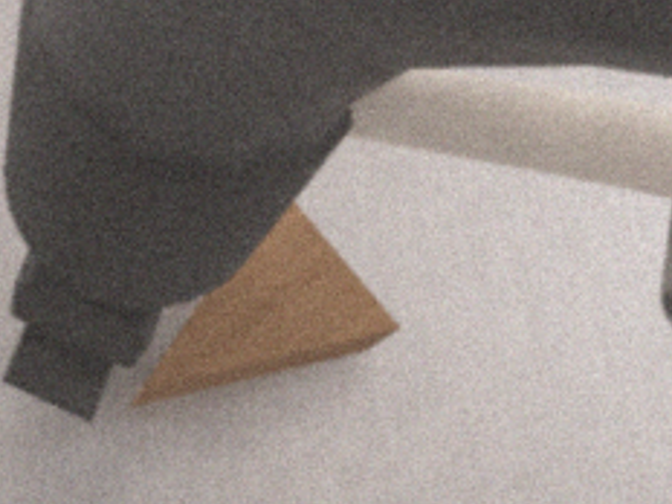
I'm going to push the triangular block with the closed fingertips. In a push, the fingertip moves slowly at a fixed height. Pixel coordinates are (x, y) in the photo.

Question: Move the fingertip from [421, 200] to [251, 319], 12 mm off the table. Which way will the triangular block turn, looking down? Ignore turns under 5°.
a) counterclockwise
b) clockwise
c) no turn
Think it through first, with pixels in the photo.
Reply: In the photo, it goes mostly left.
The center of mass is at [263, 310].
The push's line passes through the center of mass.
Pushing left, through the center of mass, slides it with almost no turn.
Answer: c
